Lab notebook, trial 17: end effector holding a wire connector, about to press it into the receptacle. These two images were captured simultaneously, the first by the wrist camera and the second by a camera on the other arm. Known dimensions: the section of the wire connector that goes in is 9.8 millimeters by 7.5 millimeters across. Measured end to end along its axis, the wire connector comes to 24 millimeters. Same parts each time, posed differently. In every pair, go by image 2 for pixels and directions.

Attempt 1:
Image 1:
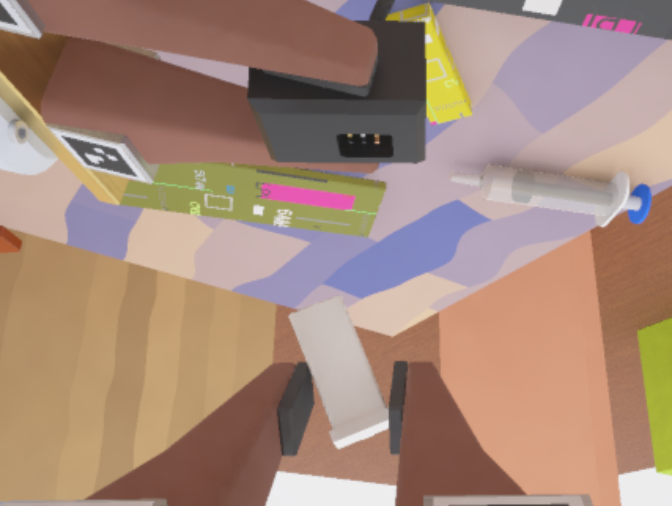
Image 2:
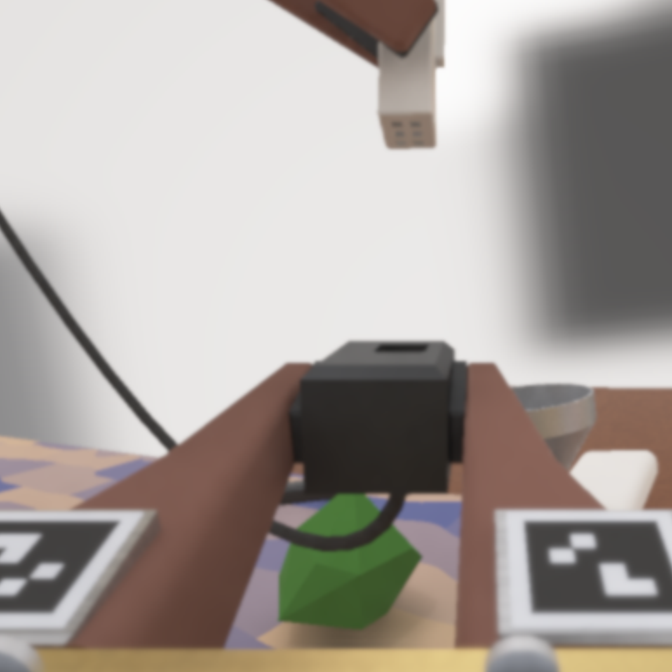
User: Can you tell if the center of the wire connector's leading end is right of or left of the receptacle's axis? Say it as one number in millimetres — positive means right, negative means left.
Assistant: 1
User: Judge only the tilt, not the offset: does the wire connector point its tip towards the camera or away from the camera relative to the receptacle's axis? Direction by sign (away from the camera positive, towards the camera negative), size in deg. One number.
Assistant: -22

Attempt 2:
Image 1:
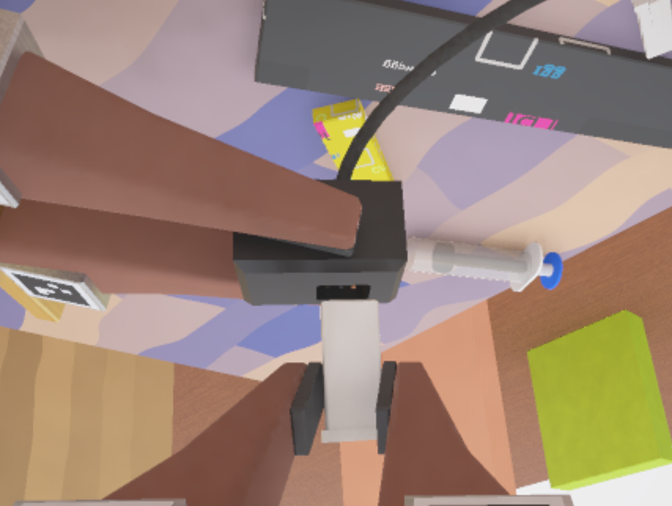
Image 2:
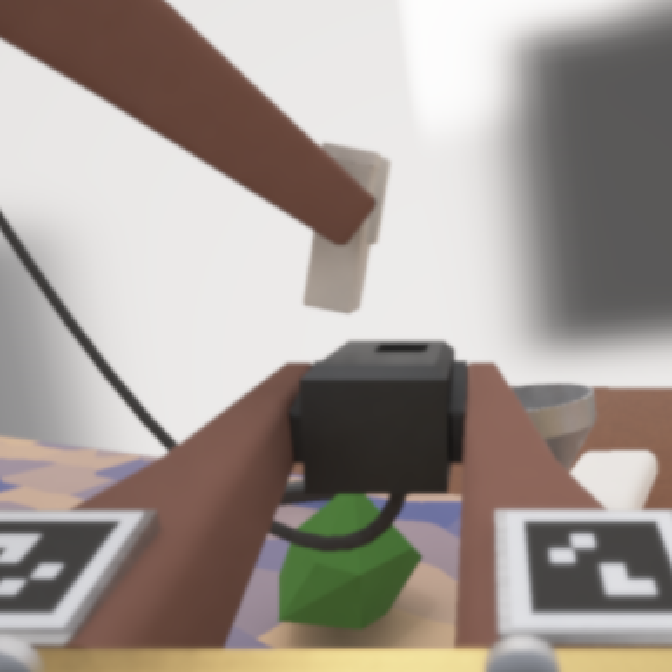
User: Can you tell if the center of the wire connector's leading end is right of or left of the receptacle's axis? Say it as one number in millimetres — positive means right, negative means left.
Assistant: -11
